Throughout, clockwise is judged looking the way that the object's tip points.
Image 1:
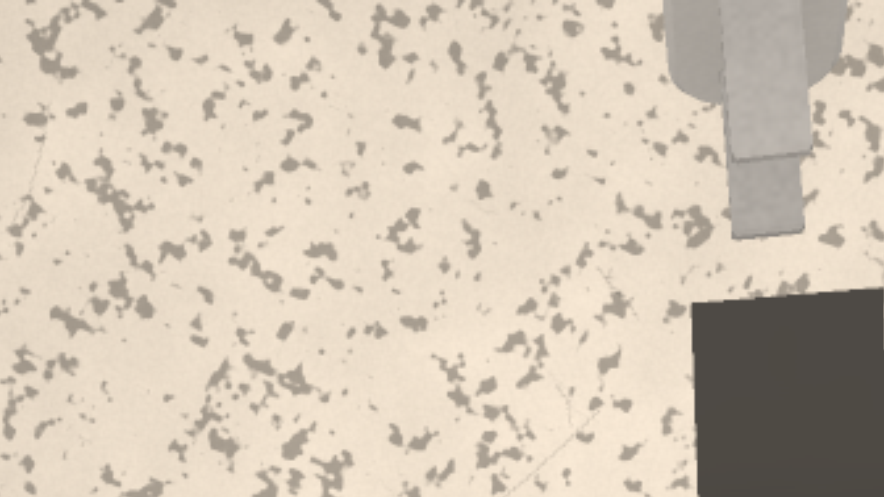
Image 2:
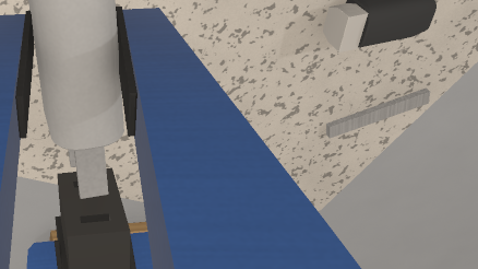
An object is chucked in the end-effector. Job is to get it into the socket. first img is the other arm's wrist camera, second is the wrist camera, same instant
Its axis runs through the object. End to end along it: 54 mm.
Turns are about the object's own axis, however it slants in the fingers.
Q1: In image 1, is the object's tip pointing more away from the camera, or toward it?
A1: Toward
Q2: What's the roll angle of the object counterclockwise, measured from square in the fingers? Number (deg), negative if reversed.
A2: 9
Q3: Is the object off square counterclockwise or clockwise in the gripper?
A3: Counterclockwise
